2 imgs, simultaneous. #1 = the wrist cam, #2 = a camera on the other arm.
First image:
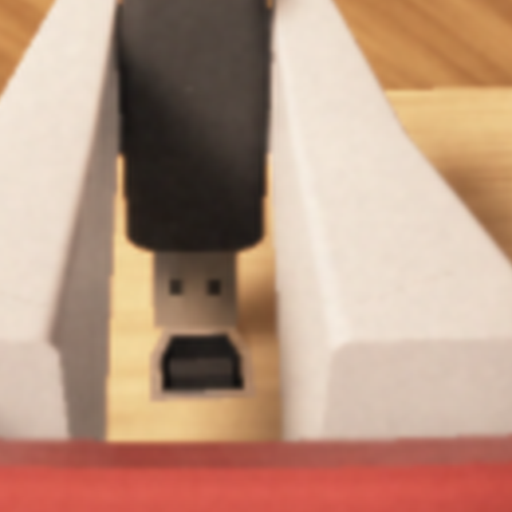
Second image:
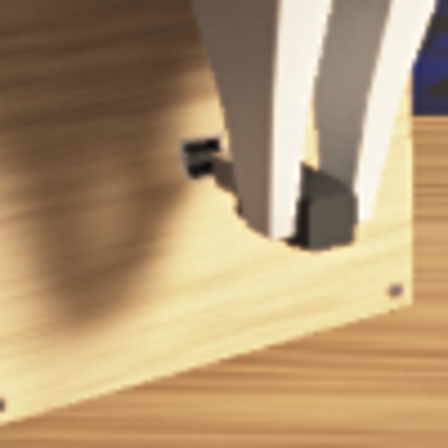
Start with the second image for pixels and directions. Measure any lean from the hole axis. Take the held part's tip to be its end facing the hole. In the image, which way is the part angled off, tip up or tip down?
Tip up
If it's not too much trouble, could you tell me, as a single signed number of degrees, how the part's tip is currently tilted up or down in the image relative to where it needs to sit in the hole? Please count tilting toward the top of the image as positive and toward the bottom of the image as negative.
+2°
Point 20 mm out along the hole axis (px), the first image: (201, 221)
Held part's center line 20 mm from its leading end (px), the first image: (194, 140)
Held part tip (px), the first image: (195, 303)
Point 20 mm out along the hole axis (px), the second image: (253, 182)
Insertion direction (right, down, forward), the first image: [-0.01, 0.78, 0.62]
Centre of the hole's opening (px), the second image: (203, 158)
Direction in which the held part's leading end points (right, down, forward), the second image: [-0.63, -0.34, 0.69]
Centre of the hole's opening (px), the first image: (201, 362)
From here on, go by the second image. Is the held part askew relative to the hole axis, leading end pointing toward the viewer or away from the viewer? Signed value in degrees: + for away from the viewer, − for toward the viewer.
-1
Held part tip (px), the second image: (228, 167)
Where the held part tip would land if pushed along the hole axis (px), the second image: (205, 157)
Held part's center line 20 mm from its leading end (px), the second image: (282, 195)
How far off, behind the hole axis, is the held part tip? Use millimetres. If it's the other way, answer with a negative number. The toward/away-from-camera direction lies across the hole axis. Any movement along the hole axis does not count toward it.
0.4
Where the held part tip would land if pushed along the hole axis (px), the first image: (195, 364)
